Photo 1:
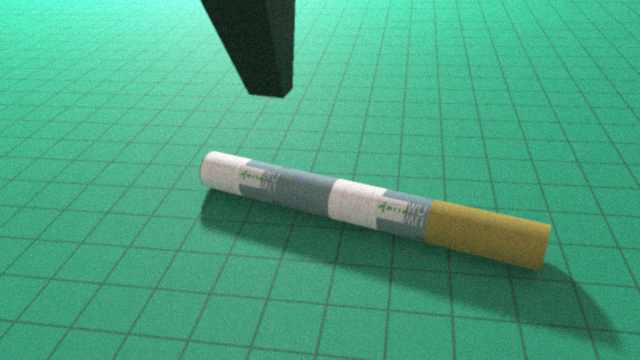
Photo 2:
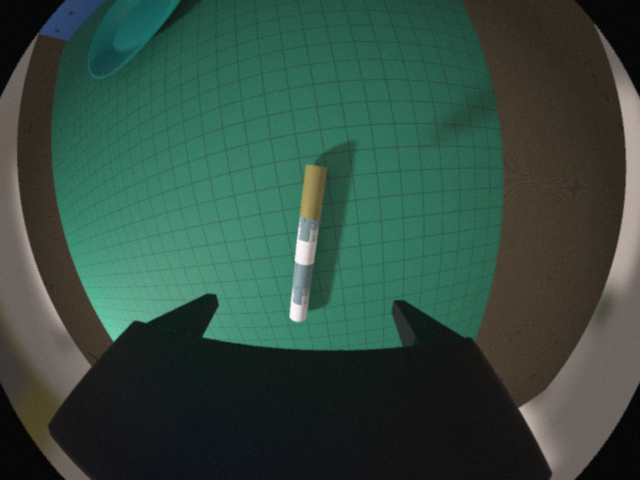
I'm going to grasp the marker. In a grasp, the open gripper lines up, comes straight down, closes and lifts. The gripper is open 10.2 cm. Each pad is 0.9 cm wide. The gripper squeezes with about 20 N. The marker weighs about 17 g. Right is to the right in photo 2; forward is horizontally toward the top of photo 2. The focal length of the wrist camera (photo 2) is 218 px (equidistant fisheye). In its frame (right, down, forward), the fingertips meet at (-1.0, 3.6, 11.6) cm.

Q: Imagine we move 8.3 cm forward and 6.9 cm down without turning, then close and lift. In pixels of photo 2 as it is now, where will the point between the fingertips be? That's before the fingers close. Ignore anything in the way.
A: (308, 153)

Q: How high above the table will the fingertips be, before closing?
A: 0.9 cm

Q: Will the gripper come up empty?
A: Yes
